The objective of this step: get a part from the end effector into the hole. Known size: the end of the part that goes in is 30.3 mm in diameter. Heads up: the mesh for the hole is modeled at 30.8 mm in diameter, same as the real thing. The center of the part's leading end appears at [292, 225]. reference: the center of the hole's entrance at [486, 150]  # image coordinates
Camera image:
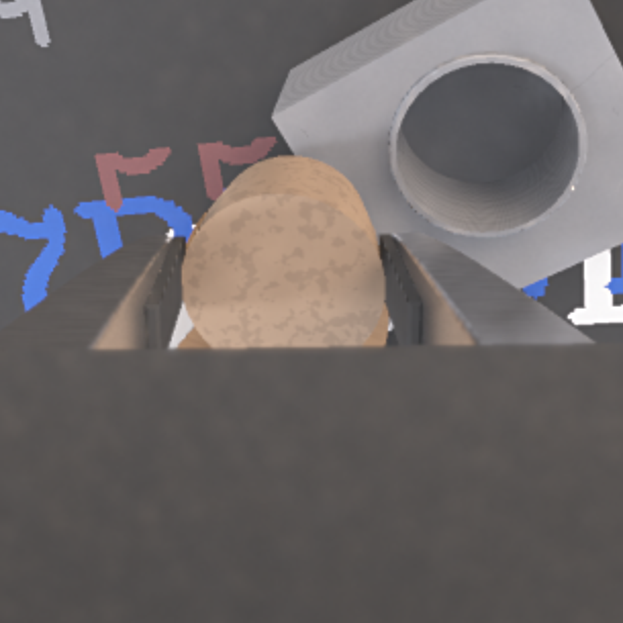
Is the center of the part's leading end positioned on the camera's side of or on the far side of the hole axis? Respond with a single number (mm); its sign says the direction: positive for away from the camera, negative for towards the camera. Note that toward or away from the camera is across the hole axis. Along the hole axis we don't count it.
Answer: 15

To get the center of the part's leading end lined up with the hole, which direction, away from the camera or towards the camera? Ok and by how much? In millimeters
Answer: towards, 15 mm

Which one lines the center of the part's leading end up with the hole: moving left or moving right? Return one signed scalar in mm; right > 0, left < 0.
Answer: 33

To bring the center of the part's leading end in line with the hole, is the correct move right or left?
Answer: right

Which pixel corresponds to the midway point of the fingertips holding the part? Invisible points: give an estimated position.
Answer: [282, 260]

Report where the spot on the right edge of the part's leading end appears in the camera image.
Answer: [366, 229]

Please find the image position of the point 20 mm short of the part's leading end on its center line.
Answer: [284, 277]

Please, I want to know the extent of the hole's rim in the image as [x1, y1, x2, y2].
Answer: [396, 63, 579, 231]

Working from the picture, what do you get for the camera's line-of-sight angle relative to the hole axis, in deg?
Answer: 21 degrees

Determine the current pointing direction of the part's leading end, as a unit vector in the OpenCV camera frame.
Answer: [0.08, -0.41, 0.91]

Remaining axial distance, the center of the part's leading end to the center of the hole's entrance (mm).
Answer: 3 mm

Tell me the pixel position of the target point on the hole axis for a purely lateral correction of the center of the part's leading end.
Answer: [487, 156]

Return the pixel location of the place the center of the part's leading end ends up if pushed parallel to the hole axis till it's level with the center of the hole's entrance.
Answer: [294, 218]
